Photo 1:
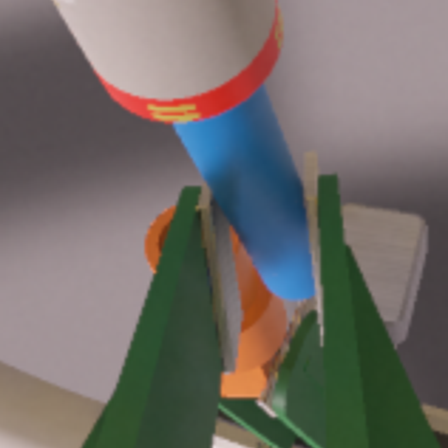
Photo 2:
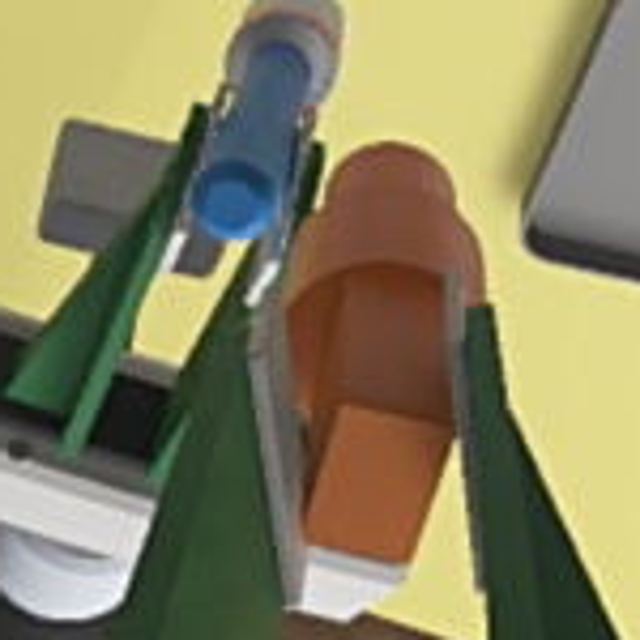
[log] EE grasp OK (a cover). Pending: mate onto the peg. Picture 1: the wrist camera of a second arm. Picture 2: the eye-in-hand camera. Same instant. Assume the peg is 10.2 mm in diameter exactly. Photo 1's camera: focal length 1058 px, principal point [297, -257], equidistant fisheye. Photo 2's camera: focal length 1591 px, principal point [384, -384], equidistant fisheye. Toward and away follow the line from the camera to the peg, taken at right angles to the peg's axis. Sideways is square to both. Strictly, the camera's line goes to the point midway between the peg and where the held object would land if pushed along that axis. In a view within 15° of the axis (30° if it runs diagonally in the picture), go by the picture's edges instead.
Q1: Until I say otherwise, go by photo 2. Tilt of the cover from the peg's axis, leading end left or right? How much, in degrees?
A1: Left, 1 degree
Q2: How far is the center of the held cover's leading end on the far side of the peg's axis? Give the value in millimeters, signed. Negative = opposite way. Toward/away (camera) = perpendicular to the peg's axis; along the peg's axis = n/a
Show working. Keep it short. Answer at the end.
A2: Leading end at [389, 200], peg at [231, 206]
Gap along the axis ≈ 2.9 mm
Pushed straight on, it lands at [390, 192]
Its miss has a component of 46.2 px toward the camera
Scale that way ≈ 8.14 px/mm
Offset = 46.2 / 8.14 = 5.7 mm
So: -5.7
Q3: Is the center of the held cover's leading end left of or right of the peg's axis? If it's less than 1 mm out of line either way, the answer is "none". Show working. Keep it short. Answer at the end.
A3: Leading end at [389, 200], peg at [231, 206]
Gap along the axis ≈ 2.9 mm
Pushed straight on, it lands at [390, 192]
Its miss has a component of 152.4 px right
Scale that way ≈ 8.81 px/mm
Offset = 152.4 / 8.81 = 17.3 mm
So: Right
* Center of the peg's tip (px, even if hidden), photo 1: [299, 271]
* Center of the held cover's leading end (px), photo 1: [191, 241]
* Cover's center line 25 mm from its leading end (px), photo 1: [221, 303]
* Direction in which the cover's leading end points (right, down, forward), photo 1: [-0.12, -0.80, -0.59]
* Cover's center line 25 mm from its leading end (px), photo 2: [385, 305]
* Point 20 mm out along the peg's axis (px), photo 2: [209, 268]
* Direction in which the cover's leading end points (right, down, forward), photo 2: [0.02, -0.07, 1.00]
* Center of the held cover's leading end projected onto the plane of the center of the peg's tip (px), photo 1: [186, 234]
